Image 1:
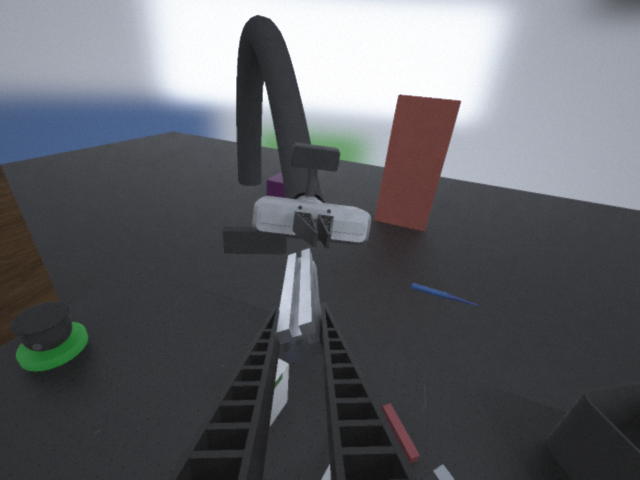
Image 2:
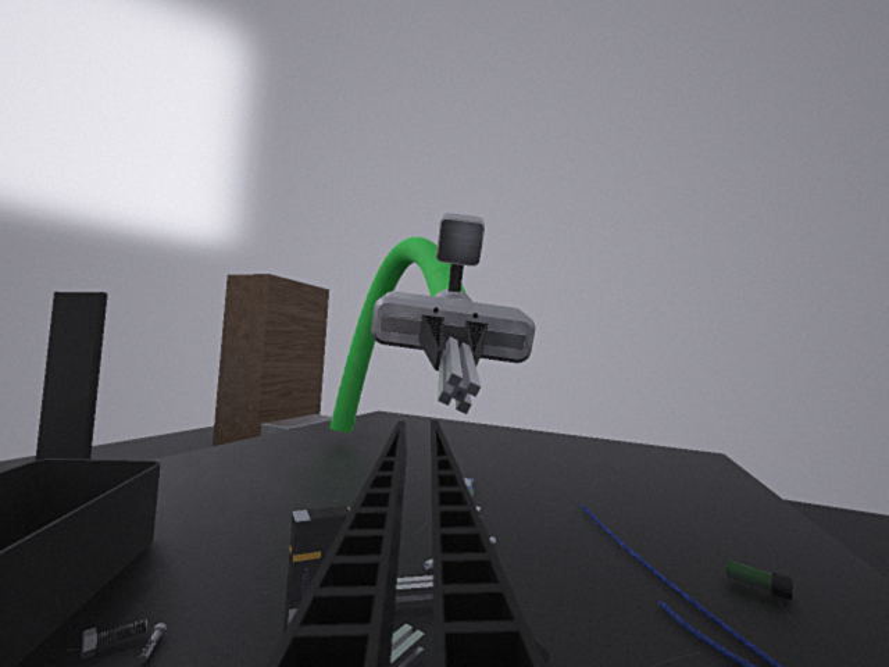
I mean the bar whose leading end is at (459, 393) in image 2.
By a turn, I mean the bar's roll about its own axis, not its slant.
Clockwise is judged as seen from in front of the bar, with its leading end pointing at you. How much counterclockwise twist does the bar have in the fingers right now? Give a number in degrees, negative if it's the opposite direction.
-19
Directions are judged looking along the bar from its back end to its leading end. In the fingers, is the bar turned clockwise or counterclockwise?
counterclockwise
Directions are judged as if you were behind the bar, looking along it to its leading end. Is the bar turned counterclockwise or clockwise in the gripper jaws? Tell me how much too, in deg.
counterclockwise, 19°
